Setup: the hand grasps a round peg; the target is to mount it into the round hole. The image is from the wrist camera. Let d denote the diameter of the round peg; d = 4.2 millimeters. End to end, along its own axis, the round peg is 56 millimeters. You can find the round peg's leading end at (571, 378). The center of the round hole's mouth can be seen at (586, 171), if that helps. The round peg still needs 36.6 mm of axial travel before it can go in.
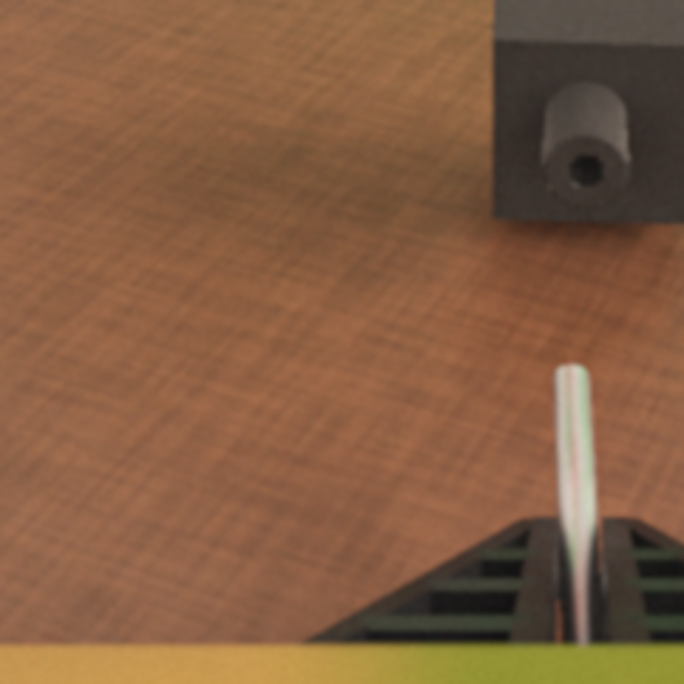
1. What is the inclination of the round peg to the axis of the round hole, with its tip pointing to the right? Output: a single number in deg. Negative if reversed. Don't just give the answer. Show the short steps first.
Tip at (571, 378)
30 mm back along its center line: (580, 582)
If it were straight, that would be at (572, 573)
The difference has a component of 7.8 px to the right
At about 10.11 px/mm, that's 7.8 / 10.11 = 0.8 mm
Its back end leans asin(0.8 / 30) = 2° that way, so its tip points to the left
So: -2

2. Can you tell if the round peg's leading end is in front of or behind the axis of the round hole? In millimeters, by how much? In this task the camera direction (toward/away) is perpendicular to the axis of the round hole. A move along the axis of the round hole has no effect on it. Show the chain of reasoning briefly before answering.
Tip at (571, 378), round hole at (586, 171)
Gap along the axis ≈ 36.6 mm
Pushed straight in, it lands at (569, 204)
Its miss has a component of 32.0 px away from the viewer
Scale that way ≈ 6.51 px/mm
Offset = 32.0 / 6.51 = 4.9 mm
So: behind, 4.9 mm

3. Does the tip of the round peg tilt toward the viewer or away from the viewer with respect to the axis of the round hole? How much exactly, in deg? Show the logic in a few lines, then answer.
Tip at (571, 378)
30 mm back along its center line: (580, 582)
If it were straight, that would be at (572, 573)
The difference has a component of 9.1 px away from the viewer
At about 6.81 px/mm, that's 9.1 / 6.81 = 1.3 mm
Its back end leans asin(1.3 / 30) = 2° that way, so its tip points toward the viewer
So: toward, 2 deg
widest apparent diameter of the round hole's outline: 38 px
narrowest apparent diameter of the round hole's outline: 32 px
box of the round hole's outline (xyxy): [567, 155, 605, 187]
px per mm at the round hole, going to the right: 7.6
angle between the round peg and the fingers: 29 deg
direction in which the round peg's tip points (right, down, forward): [-0.04, -0.71, 0.71]
